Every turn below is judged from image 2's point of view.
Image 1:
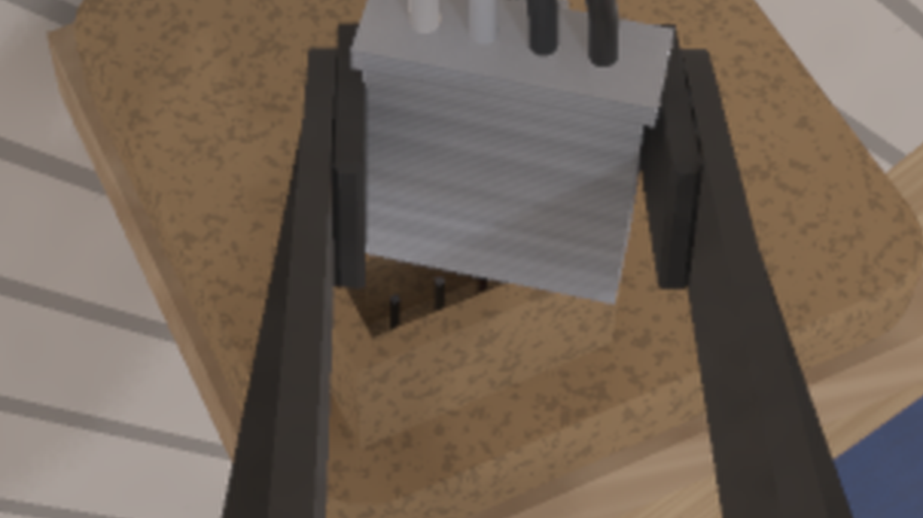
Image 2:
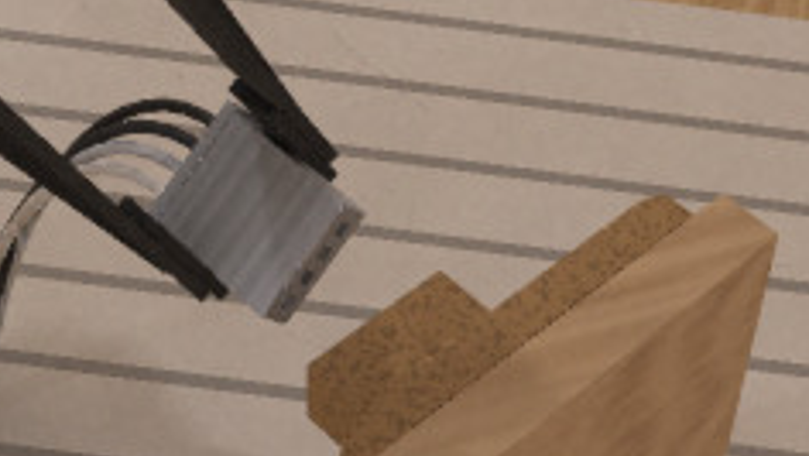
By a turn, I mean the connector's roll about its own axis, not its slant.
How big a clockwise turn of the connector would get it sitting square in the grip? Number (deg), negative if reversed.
+13.7
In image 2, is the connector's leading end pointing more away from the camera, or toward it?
toward
